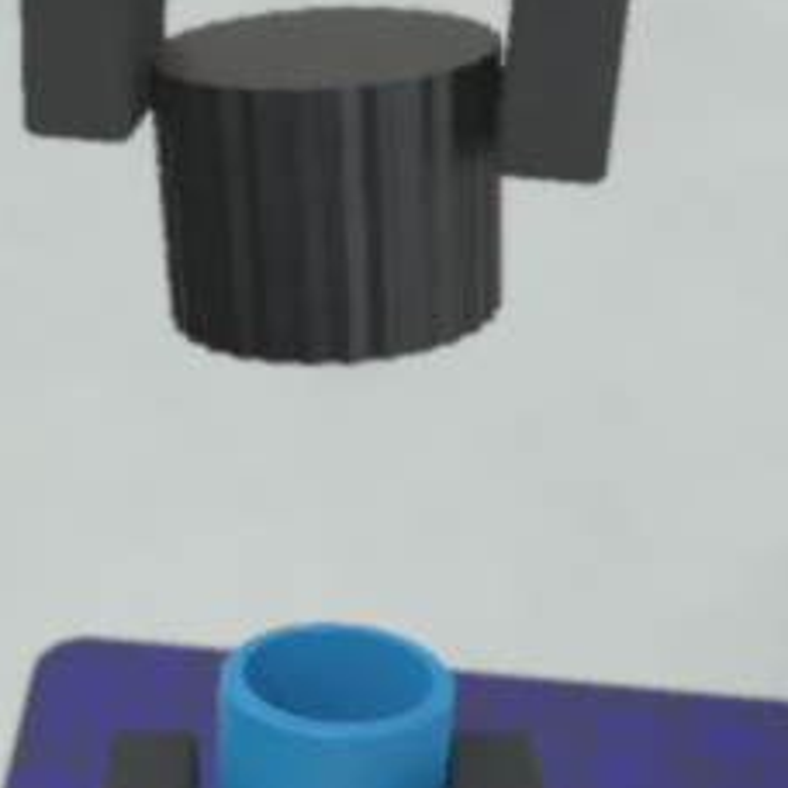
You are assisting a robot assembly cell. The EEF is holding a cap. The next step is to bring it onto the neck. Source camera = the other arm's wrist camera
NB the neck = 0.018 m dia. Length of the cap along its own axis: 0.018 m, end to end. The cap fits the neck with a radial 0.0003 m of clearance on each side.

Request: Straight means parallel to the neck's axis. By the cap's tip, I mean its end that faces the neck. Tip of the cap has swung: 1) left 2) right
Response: 2
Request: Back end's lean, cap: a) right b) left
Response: b
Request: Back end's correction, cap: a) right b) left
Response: a
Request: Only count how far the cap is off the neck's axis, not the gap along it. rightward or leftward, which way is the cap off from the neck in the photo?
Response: leftward
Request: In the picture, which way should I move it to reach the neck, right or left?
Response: right
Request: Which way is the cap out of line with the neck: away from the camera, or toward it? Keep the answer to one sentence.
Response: It is out of line away from the camera.
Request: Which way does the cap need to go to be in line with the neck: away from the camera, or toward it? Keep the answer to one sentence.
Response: It needs to go toward the camera.
